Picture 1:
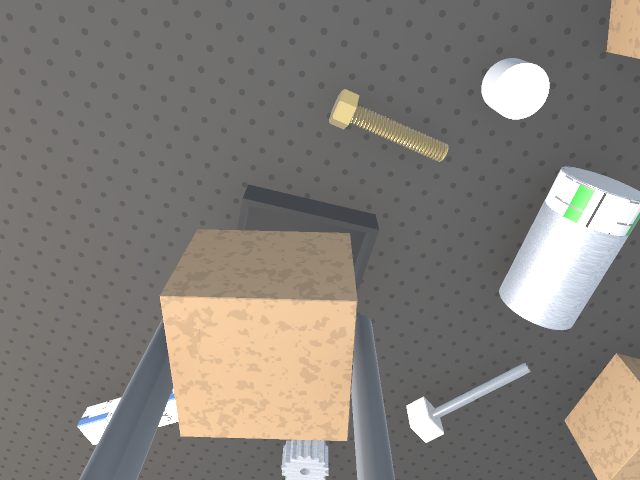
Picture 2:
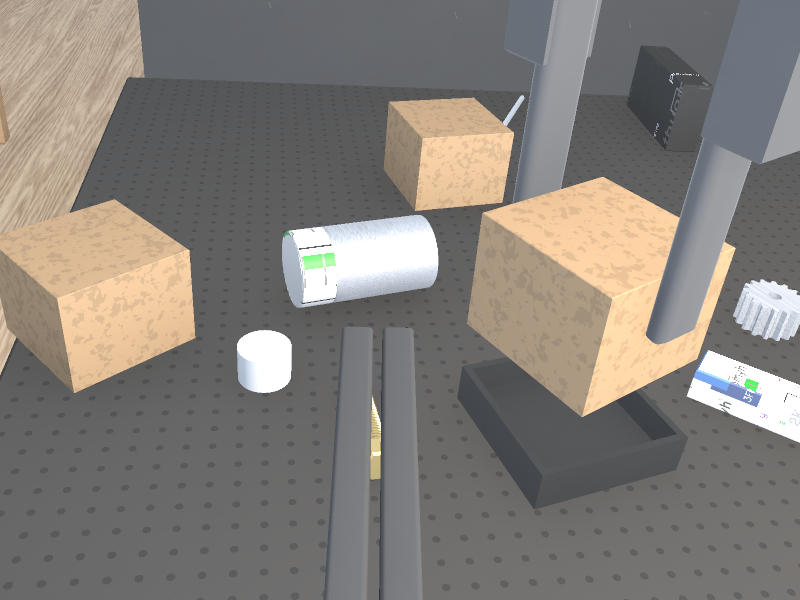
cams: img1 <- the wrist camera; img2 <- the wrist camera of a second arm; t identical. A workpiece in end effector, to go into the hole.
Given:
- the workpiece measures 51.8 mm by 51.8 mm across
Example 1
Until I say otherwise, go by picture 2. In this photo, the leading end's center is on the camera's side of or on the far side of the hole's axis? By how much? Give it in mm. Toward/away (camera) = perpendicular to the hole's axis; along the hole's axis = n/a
camera's side, 13 mm

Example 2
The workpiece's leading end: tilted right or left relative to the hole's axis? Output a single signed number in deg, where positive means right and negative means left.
1

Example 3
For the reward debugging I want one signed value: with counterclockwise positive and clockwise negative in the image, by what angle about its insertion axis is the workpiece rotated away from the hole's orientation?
13°

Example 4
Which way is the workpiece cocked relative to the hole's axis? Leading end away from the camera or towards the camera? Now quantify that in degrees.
away, 1 degree

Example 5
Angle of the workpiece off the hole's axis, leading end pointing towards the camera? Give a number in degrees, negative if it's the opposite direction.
-1
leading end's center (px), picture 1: (275, 294)
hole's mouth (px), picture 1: (296, 272)
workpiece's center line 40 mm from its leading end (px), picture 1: (261, 371)
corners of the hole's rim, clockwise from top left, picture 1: (247, 205), (371, 234), (338, 330), (227, 307)
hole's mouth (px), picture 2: (570, 400)
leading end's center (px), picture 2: (580, 341)
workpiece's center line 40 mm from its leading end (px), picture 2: (606, 233)
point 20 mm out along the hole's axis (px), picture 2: (582, 355)
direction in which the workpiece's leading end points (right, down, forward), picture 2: [-0.07, 0.82, 0.57]
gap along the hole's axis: 34 mm
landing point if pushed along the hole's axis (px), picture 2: (559, 421)
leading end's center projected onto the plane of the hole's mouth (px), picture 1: (282, 249)
